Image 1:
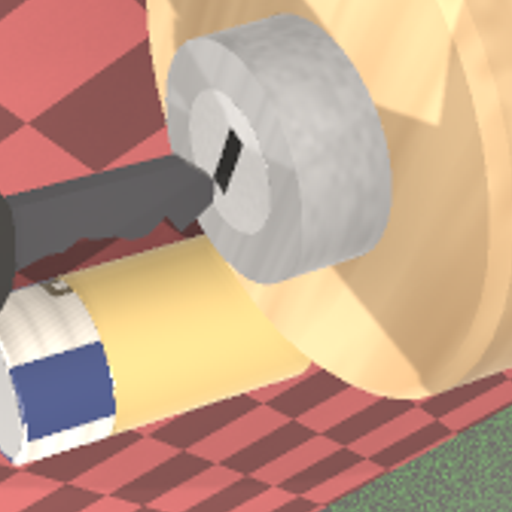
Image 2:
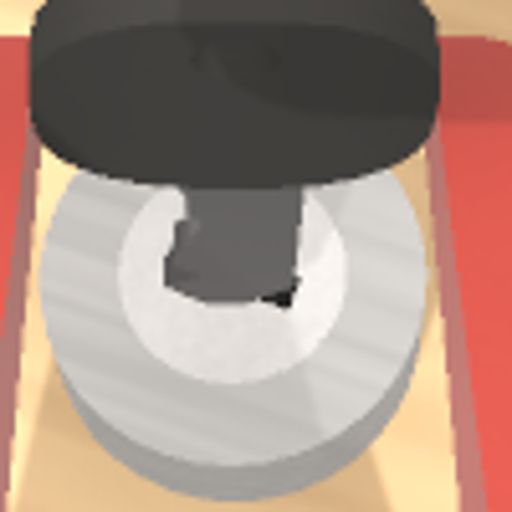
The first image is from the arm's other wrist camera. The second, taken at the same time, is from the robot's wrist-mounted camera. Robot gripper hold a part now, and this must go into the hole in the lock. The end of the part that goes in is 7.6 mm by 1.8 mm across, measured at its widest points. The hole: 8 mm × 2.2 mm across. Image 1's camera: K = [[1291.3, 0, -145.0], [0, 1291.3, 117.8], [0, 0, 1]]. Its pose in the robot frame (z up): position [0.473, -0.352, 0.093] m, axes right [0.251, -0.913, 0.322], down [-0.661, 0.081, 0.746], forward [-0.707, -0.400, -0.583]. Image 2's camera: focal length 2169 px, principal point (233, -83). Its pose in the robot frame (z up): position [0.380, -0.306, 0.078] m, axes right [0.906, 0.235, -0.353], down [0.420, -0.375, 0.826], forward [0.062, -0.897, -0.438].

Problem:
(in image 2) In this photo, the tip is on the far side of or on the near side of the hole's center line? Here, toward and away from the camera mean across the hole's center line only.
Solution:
near side

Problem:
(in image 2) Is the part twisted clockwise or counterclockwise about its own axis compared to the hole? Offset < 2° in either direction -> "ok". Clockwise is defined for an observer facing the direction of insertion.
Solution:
counterclockwise

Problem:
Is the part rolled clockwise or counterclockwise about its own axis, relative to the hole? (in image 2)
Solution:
counterclockwise

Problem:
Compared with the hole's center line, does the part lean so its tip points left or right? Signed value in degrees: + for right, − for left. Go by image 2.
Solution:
-3

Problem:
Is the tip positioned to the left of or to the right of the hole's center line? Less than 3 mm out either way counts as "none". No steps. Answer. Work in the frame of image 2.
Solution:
none
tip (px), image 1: (208, 186)
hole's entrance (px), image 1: (228, 161)
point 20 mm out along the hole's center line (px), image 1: (23, 224)
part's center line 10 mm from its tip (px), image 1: (105, 213)
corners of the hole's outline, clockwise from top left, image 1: (231, 125), (243, 144), (225, 196), (213, 177)
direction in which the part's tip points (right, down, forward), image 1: [0.95, -0.22, 0.20]
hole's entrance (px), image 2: (232, 271)
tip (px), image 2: (225, 288)
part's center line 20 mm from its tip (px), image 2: (230, 154)
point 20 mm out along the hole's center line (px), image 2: (218, 141)
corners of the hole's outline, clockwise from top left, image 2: (176, 233), (301, 276), (288, 310), (163, 266)
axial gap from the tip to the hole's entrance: 3.2 mm
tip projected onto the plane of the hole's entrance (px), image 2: (227, 306)
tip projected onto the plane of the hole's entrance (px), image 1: (240, 176)

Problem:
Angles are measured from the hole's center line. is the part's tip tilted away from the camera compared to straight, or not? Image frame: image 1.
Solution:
yes
